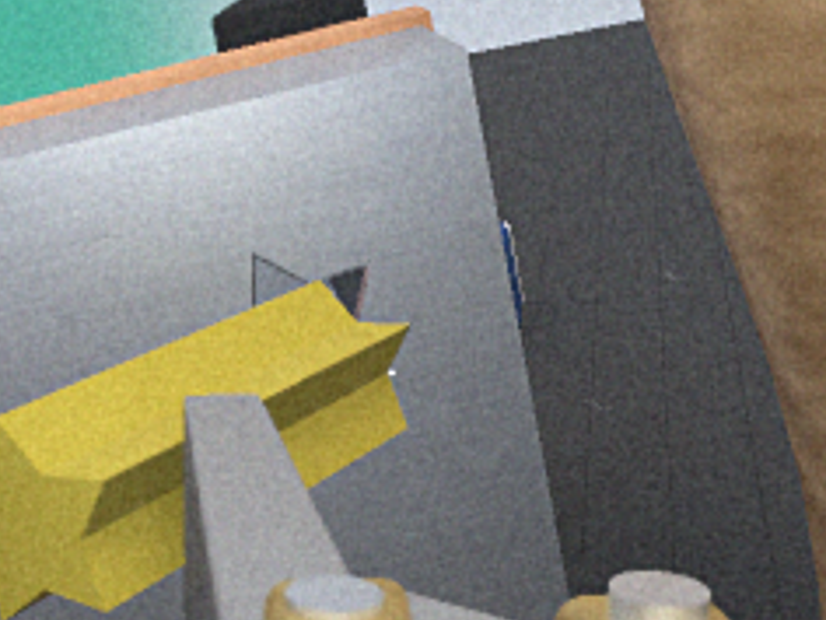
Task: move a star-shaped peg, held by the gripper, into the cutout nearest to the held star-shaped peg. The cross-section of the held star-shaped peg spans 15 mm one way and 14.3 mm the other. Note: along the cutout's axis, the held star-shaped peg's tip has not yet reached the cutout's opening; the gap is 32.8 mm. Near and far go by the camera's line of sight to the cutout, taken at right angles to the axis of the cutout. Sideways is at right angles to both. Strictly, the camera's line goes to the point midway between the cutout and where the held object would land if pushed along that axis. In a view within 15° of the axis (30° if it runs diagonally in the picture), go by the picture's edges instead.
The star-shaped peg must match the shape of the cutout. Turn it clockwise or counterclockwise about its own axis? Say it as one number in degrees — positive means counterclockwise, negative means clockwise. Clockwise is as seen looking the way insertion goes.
13
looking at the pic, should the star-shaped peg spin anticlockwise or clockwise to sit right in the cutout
anticlockwise
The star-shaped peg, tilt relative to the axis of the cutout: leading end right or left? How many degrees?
Right, 31 degrees
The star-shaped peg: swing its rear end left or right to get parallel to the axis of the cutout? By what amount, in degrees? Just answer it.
Right, 31 degrees
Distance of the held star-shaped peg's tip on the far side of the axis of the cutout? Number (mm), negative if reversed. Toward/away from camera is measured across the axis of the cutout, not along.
-5.4
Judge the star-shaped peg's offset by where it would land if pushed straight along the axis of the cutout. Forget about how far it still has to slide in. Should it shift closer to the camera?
No
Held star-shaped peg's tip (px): [342, 366]
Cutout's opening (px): [303, 336]
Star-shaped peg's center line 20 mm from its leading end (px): [227, 425]
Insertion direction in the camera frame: [0.00, -0.26, 0.96]
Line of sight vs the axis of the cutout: 16 degrees
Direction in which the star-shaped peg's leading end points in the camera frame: [0.56, -0.23, 0.79]
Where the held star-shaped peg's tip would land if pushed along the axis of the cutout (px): [302, 283]
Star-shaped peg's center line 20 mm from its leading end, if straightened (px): [376, 434]
